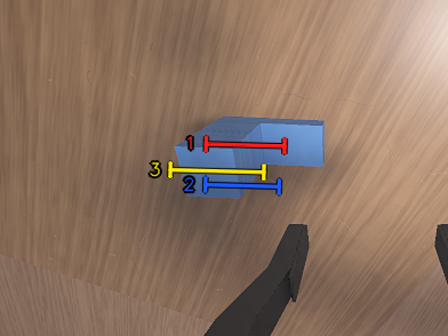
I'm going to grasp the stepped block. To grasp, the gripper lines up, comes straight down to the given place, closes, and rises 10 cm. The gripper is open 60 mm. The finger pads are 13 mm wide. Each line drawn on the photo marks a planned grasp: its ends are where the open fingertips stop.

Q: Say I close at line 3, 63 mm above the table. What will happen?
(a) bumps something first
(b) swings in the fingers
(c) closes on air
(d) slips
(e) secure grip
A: e
